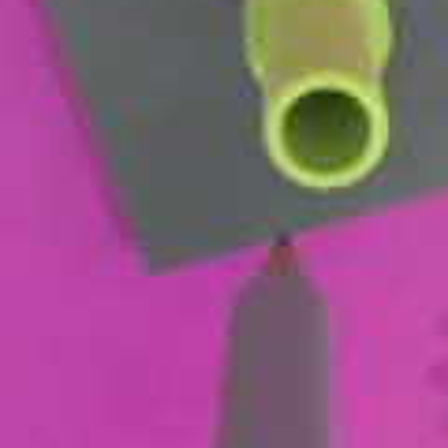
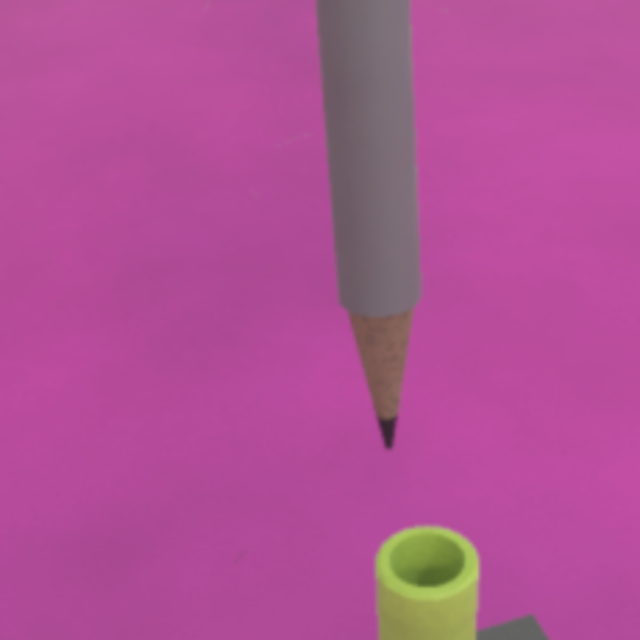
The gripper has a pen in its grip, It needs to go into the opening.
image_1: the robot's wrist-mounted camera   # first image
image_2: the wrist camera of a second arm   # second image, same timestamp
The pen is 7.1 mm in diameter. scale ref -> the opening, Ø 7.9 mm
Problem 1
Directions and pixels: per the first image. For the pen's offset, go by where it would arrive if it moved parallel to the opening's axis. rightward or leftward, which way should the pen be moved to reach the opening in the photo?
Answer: rightward
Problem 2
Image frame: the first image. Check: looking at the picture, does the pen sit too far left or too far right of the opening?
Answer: Too far left
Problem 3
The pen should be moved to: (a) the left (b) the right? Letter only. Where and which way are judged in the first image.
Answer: b
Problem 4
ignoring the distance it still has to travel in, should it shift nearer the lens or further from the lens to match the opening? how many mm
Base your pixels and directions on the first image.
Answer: nearer the lens, 2.2 mm
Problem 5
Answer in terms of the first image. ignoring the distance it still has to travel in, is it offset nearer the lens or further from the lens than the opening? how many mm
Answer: further from the lens, 2.2 mm
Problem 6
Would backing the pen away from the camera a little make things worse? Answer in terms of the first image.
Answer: Yes
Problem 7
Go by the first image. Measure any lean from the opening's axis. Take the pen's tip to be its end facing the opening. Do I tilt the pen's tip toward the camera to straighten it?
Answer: Yes.
